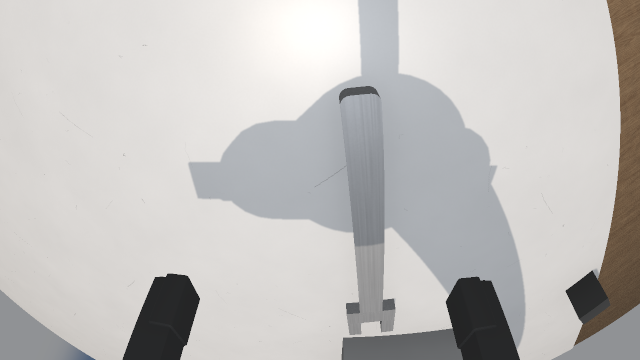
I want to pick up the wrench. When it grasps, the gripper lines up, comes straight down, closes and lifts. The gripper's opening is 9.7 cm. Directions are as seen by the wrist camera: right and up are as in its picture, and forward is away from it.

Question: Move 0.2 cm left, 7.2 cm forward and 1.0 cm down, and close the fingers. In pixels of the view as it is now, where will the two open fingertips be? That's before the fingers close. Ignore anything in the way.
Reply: [238, 263] and [398, 265]

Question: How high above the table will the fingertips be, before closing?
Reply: 0.5 cm

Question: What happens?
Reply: It's held firmly, and lifts cleanly.

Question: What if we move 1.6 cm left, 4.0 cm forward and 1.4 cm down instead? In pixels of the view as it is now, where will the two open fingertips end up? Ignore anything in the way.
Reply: [199, 285] and [387, 291]

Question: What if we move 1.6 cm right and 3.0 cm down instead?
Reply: [241, 358] and [475, 350]

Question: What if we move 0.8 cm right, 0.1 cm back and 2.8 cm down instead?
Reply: [221, 352] and [460, 350]

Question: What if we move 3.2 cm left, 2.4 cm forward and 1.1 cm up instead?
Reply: [153, 243] and [360, 252]

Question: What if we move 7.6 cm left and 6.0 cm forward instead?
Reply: [126, 244] and [271, 255]

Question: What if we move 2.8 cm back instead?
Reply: [161, 317] and [486, 320]

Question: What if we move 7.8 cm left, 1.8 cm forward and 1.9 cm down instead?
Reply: [87, 291] and [254, 320]

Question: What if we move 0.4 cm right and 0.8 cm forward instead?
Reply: [211, 281] and [451, 283]
